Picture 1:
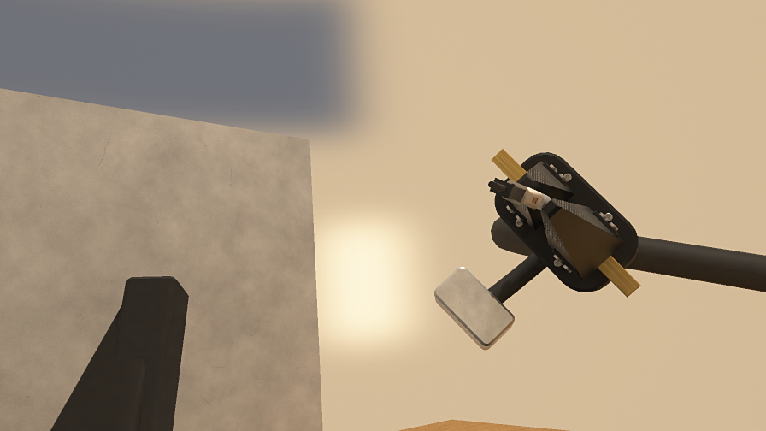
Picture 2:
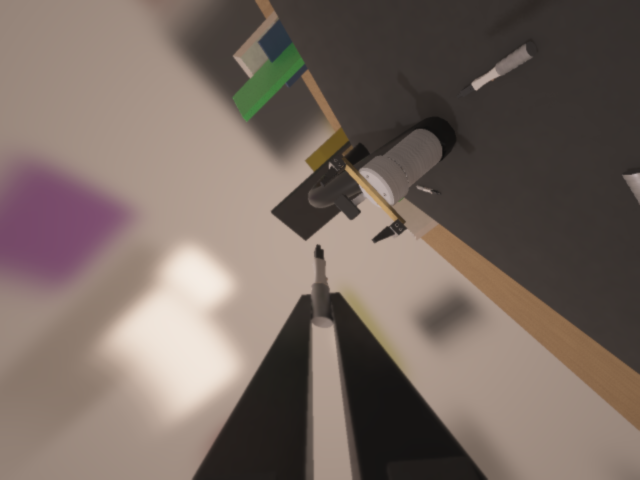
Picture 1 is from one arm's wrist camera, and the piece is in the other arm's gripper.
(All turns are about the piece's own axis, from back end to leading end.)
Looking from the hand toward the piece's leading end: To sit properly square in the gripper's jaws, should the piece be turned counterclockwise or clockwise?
Counterclockwise

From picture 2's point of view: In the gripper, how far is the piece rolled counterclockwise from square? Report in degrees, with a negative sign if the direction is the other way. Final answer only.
-21
